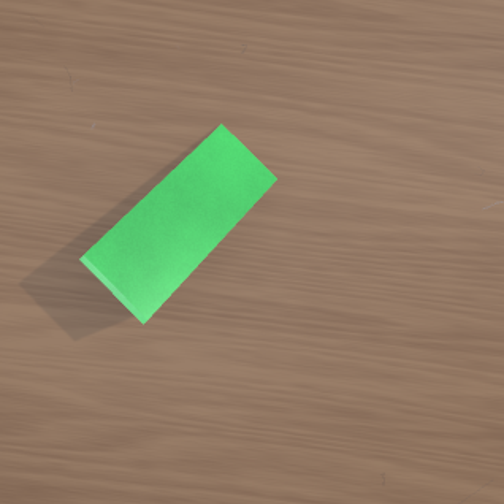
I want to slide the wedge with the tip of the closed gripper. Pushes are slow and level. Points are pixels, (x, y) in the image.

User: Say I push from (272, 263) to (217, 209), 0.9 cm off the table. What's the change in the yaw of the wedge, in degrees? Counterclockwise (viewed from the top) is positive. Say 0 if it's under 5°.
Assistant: 20
